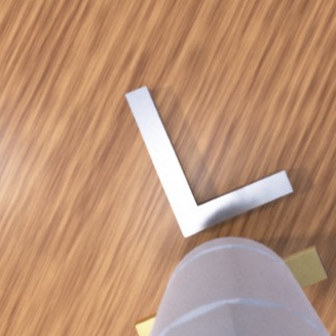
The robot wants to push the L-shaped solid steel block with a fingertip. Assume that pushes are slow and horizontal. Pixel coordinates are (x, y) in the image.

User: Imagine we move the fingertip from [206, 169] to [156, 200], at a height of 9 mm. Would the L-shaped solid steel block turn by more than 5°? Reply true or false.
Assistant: false
